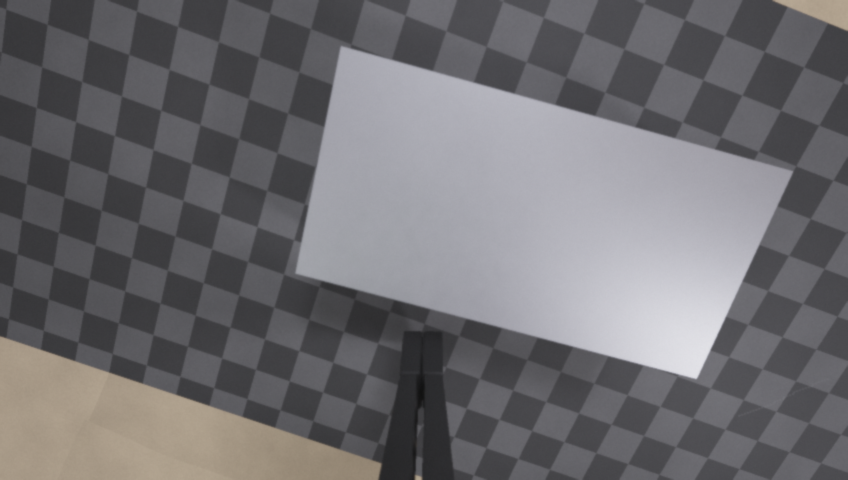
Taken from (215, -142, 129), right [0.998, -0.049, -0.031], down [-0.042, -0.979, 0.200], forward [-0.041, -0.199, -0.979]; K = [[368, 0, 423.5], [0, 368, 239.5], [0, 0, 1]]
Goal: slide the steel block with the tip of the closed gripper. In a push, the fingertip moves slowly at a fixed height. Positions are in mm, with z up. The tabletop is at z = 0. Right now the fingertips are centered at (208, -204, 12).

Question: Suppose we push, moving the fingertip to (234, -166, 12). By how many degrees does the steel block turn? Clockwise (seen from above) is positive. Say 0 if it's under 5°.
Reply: 0

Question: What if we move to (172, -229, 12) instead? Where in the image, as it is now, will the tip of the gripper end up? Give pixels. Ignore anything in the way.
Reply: (326, 416)

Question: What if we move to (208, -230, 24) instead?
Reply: (426, 441)
